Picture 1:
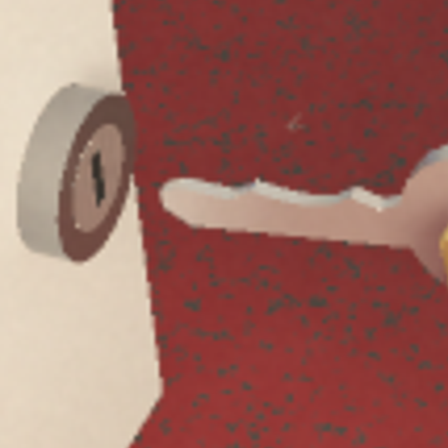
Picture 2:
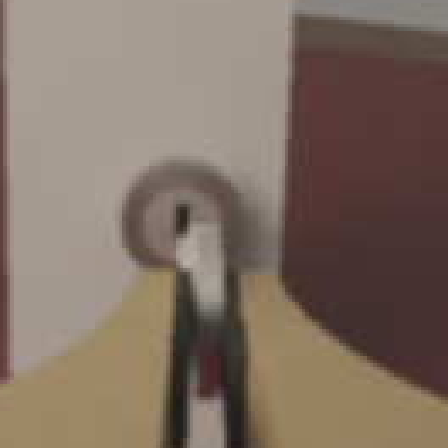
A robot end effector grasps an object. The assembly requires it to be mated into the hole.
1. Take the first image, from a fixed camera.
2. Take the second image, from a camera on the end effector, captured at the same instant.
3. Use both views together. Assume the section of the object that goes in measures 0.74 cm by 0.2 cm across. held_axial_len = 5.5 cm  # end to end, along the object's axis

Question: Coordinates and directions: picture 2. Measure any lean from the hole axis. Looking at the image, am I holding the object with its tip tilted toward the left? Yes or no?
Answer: Yes
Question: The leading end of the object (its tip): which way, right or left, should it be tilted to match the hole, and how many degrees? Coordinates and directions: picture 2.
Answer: Right, 2°
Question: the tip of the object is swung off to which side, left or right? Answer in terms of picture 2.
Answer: left
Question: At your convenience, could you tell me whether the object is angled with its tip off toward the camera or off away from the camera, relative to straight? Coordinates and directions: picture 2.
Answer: Away
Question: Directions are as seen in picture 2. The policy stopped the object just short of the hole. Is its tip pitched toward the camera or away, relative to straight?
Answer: Its tip is pitched away from the camera.
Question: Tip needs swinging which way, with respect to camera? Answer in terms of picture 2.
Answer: Toward the camera.
